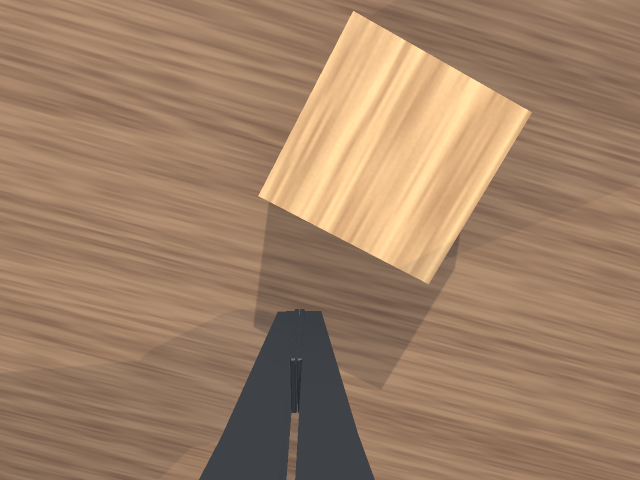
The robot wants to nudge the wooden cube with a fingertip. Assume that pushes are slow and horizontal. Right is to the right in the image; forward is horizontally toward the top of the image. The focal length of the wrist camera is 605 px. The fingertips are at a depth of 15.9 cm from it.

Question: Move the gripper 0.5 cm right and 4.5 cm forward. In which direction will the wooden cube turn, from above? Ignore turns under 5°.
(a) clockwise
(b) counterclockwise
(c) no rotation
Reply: a

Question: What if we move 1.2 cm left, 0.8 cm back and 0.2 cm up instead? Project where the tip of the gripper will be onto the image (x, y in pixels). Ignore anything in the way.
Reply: [255, 364]

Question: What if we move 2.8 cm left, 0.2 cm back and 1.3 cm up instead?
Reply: [185, 361]

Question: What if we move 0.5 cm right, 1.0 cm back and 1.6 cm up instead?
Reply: [320, 395]

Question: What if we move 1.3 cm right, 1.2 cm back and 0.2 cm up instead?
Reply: [349, 379]
